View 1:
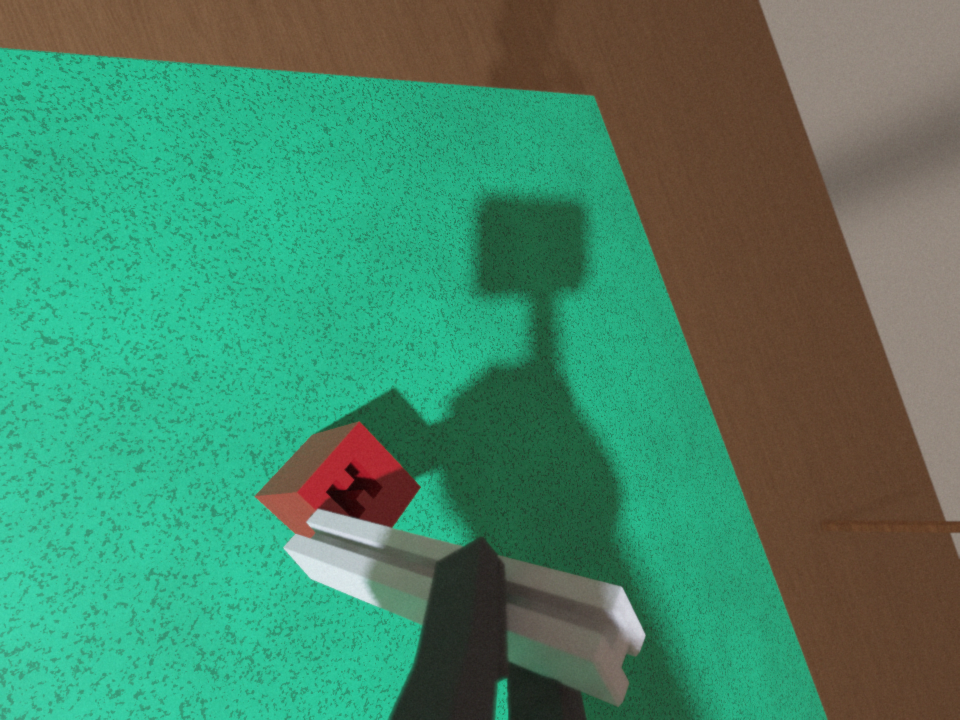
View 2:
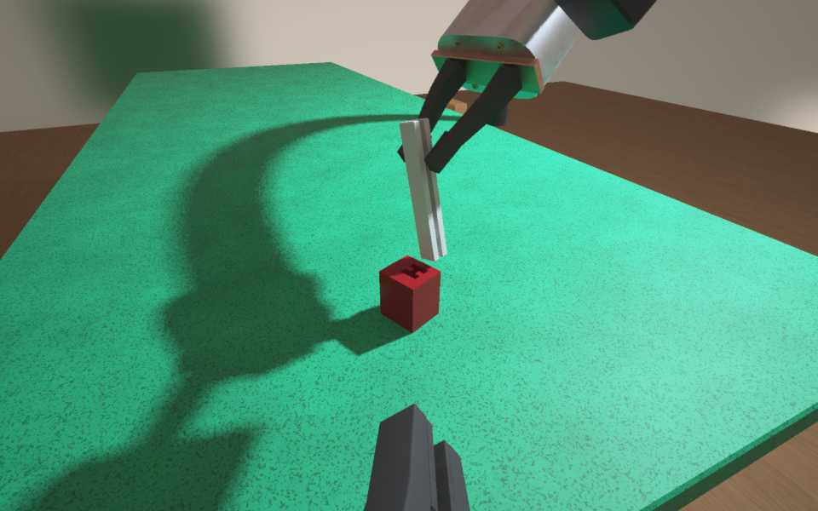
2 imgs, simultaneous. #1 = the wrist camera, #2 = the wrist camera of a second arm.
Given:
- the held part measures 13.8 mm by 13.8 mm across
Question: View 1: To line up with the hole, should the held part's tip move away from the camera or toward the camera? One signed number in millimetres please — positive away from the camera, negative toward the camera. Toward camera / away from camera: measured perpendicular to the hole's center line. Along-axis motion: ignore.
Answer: 13.9
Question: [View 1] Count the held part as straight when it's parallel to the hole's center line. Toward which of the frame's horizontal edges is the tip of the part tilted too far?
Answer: Toward the top edge
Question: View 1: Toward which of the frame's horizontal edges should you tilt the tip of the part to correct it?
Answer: Toward the bottom edge
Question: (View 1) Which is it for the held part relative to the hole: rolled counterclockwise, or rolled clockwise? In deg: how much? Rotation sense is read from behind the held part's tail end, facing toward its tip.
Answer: clockwise, 3°
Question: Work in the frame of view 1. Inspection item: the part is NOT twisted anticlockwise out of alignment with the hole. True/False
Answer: True
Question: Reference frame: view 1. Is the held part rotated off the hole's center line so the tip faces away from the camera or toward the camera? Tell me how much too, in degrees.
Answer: toward, 10°
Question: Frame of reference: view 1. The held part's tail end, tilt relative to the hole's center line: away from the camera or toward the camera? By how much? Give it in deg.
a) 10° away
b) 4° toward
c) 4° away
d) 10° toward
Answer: a
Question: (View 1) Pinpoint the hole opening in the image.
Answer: (355, 489)
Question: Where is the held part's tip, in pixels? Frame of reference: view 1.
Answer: (312, 543)
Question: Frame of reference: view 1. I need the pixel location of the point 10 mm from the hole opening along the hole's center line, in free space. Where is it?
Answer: (370, 488)
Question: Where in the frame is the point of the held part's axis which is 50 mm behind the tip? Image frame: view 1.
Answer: (432, 583)
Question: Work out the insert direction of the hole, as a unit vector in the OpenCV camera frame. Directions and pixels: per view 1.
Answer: [-0.64, 0.22, 0.74]
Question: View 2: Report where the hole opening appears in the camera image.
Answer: (414, 271)
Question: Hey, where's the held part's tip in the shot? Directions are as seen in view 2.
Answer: (434, 256)
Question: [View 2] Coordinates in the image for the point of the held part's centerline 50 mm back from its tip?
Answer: (424, 190)
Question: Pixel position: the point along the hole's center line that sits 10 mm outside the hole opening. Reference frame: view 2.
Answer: (414, 259)
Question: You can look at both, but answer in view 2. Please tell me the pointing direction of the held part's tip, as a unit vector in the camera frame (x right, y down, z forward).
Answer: [0.17, 0.91, 0.37]
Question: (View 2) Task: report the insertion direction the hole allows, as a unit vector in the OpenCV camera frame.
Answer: [0.00, 0.85, 0.52]
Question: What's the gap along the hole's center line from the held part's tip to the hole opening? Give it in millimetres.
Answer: 2.8 mm
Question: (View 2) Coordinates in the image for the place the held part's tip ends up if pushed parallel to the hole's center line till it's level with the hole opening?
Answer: (434, 260)
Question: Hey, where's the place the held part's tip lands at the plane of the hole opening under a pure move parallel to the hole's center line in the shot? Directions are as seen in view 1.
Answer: (309, 542)
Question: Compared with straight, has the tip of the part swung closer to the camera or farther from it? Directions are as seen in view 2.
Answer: closer
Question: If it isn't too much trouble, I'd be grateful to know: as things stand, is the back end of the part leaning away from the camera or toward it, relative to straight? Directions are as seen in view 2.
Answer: Away
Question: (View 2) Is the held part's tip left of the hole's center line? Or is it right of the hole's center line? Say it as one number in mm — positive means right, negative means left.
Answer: 13.9
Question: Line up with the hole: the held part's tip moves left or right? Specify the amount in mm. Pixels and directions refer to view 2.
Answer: left, 13.9 mm
